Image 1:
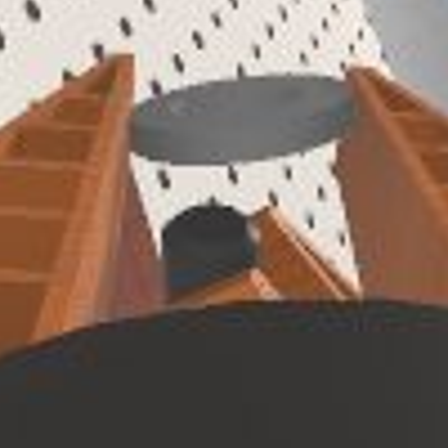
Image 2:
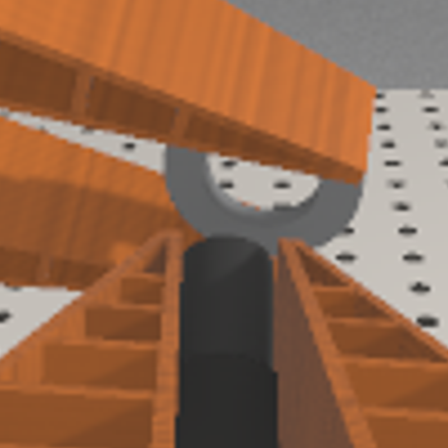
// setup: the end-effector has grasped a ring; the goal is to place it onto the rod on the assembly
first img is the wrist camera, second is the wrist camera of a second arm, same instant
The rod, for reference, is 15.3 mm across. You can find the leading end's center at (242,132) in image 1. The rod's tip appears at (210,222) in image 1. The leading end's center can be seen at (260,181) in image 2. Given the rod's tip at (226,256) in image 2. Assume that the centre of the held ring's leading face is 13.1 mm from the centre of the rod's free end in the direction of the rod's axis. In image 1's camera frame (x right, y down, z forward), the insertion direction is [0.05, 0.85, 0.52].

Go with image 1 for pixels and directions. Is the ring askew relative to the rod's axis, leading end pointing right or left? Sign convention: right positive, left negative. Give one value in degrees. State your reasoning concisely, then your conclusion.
Leading end at (242,132)
10 mm back along its center line: (234,67)
If it were straight, that would be at (242,70)
The difference has a component of 7.2 px left
At about 6.88 px/mm, that's 7.2 / 6.88 = 1.0 mm
Its tail end leans asin(1.0 / 10) = 6° that way, so its leading end points right
Answer: +6
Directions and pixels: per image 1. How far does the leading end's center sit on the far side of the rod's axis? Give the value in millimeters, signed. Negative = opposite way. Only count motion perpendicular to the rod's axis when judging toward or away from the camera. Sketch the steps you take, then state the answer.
Image 1: leading end at (242,132), rod at (210,222)
Image 2: leading end at (260,181), rod at (226,256)
Let g be the gap along the axis, d the offset away from image 1's camera, and s the offset to the right in image 1
s ≈ 4.9 mm
In image 1 it looks 13.3 mm out along the axis: 0.86 g + 0.52 d - 0.01 s = 13.3
In image 2 it looks 5.2 mm across the axis (right is positive): 0.97 d + 0.24 s = 5.2
Solving: g = 13.0 mm, d = 4.1 mm
Answer: +4.1
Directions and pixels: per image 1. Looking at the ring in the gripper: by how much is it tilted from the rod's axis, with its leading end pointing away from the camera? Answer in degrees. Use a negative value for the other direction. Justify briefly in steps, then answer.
If it were straight, the ring would be seen about 64° from end-on
It's seen about 76° from end-on
Its tail end leans 76 - 64 = 12° away from the camera, so its leading end points toward the camera
Answer: -12
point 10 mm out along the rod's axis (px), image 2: (228,210)
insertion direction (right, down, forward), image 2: [-0.07, 0.85, -0.52]
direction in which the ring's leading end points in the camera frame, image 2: [-0.25, 0.74, -0.62]
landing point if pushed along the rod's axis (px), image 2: (259,242)
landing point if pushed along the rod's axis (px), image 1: (242,208)
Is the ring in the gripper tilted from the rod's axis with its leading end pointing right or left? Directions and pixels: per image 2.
left
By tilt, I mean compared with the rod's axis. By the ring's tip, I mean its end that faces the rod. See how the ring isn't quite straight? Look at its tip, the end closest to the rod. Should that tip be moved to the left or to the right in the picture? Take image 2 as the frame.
Right
